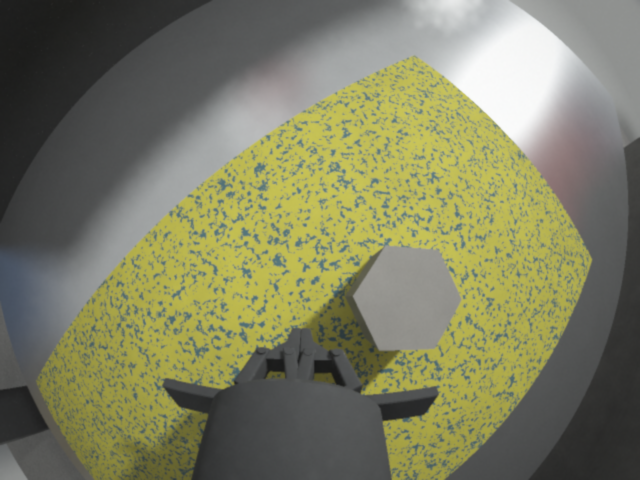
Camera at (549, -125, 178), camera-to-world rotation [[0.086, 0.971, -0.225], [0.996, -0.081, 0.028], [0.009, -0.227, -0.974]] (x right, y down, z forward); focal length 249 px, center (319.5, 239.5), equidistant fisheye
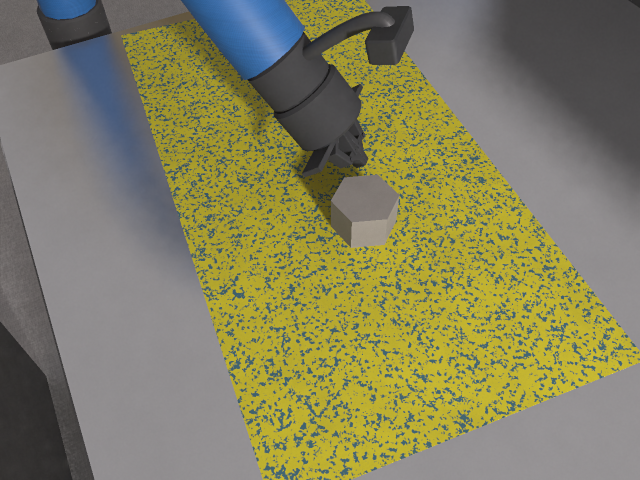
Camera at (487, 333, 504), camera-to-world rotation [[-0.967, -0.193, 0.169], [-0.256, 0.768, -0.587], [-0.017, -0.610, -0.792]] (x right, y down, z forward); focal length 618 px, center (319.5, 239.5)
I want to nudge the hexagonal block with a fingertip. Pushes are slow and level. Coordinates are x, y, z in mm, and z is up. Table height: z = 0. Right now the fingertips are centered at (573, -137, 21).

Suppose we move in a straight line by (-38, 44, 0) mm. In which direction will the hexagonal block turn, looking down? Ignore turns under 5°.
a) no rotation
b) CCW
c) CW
c

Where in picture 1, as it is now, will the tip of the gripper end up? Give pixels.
(365, 268)

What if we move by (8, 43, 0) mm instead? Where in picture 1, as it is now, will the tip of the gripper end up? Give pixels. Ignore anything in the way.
(370, 341)

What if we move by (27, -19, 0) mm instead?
(275, 377)

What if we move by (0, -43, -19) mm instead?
(244, 333)

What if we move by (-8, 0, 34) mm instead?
(295, 330)
